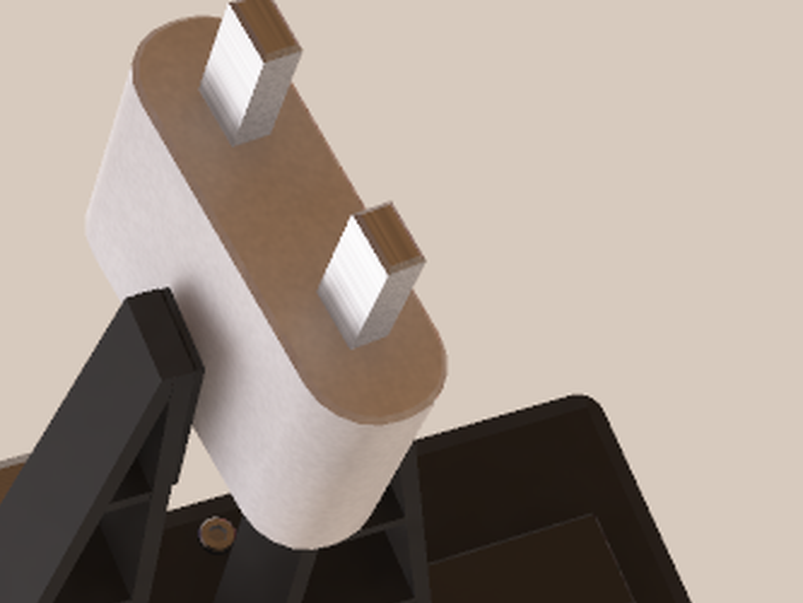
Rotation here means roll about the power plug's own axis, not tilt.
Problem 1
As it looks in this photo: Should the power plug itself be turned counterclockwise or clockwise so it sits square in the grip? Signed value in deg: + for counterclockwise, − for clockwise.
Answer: -7
